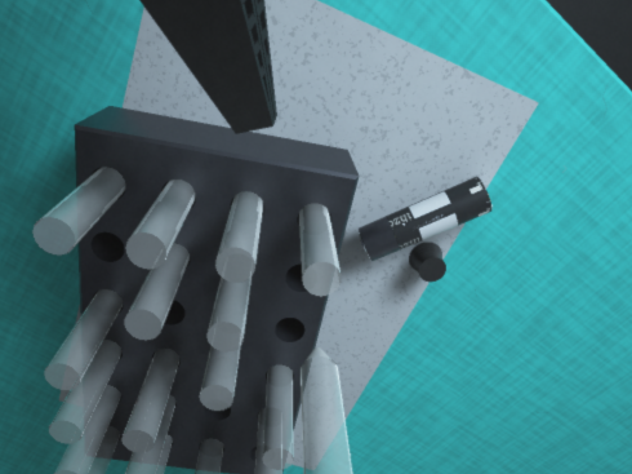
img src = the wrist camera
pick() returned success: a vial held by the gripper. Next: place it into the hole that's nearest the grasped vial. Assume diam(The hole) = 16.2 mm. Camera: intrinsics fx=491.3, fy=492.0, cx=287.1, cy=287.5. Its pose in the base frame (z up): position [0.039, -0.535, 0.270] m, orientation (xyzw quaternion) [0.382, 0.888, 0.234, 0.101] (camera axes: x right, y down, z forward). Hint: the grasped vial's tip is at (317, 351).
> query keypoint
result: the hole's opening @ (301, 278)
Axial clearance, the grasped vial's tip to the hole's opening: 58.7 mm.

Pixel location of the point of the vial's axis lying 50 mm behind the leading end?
(325, 446)
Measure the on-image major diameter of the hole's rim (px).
32 px
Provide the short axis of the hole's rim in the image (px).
28 px
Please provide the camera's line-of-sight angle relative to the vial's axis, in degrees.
37°
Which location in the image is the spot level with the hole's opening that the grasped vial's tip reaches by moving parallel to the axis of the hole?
(311, 281)
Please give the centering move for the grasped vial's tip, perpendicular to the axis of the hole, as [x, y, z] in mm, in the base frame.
[2.2, -4.9, 0.0]
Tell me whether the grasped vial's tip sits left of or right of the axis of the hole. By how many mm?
Right, 5 mm
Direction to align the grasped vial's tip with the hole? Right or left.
Left
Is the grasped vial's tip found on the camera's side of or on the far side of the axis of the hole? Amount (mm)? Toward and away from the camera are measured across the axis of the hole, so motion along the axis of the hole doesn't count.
Far side, 2 mm
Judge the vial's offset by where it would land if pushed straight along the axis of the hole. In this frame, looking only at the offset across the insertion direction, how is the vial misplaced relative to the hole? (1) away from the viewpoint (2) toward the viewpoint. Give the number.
1
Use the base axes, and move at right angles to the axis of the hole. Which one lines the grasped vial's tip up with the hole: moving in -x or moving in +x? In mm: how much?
+x, 2 mm
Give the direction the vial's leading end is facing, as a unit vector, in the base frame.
[0.00, 0.00, -1.00]
